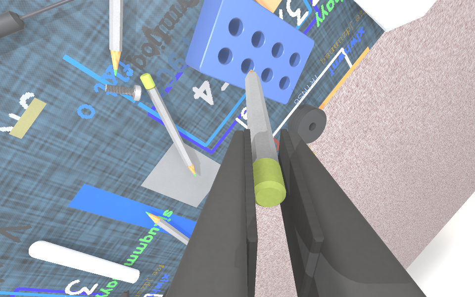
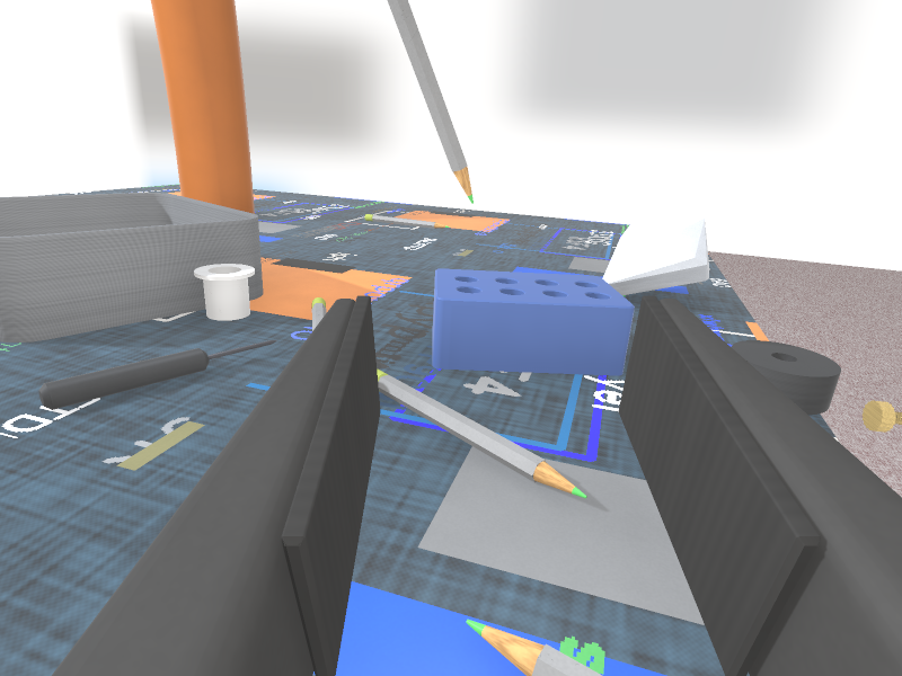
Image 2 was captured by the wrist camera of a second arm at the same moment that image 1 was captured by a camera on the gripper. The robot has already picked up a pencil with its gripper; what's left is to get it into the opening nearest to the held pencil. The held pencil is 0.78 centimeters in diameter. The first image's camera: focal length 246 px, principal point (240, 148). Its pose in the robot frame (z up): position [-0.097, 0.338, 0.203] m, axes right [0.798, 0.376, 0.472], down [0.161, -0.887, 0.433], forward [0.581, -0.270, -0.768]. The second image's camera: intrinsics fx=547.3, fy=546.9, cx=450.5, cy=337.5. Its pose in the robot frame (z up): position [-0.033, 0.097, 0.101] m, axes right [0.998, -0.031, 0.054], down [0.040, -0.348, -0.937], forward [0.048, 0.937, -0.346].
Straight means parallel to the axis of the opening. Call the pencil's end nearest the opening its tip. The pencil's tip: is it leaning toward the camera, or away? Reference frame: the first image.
away
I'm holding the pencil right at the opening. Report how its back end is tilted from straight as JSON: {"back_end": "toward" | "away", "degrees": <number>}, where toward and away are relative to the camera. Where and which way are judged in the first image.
{"back_end": "toward", "degrees": 25.6}
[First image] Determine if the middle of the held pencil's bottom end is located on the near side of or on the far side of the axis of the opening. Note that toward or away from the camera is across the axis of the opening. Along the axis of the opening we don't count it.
Near side
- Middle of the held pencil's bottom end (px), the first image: (251, 70)
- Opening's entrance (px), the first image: (225, 56)
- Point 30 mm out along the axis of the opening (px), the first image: (246, 63)
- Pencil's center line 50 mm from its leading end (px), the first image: (255, 101)
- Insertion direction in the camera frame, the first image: [-0.47, -0.43, 0.77]
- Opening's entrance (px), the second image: (469, 289)
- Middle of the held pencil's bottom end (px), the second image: (472, 203)
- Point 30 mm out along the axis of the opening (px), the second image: (473, 225)
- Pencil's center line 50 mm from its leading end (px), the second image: (430, 88)
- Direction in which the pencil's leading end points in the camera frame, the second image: [0.35, 0.76, 0.55]
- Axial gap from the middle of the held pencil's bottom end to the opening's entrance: 39.7 mm
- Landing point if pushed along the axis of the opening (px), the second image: (466, 291)
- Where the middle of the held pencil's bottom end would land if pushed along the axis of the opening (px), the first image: (223, 59)
